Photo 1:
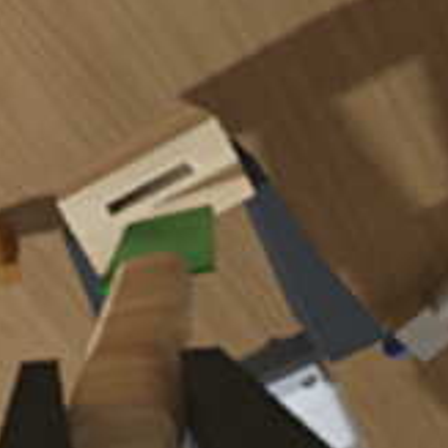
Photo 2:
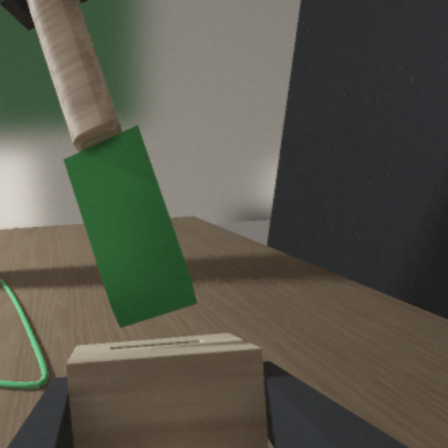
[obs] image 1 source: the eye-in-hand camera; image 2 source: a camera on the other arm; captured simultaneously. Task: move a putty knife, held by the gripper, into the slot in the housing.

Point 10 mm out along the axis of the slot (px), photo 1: [157, 195]
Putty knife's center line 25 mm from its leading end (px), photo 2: [133, 244]
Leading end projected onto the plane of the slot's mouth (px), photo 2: [160, 347]

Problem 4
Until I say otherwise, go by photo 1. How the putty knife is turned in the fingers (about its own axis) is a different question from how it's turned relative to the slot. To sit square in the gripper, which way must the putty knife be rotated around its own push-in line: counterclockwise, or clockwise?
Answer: It must be rotated clockwise, by 12.4 degrees.
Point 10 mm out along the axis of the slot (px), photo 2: [153, 315]

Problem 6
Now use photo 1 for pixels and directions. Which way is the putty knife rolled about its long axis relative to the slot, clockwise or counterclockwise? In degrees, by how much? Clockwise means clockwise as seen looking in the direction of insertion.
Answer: 11.8 degrees clockwise

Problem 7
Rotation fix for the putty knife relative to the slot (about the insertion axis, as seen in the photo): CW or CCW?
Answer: CCW
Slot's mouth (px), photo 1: [151, 188]
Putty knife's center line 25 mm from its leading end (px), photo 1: [164, 236]
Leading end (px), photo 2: [157, 316]
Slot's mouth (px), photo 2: [155, 344]
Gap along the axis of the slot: 0.0104 m

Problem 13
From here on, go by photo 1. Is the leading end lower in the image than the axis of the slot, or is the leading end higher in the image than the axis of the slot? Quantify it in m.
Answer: 0.0058 m lower

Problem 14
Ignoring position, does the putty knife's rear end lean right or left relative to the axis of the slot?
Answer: Left

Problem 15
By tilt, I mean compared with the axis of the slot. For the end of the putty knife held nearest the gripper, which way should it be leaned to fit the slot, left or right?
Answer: right
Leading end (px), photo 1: [169, 213]
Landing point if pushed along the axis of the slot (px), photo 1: [162, 205]
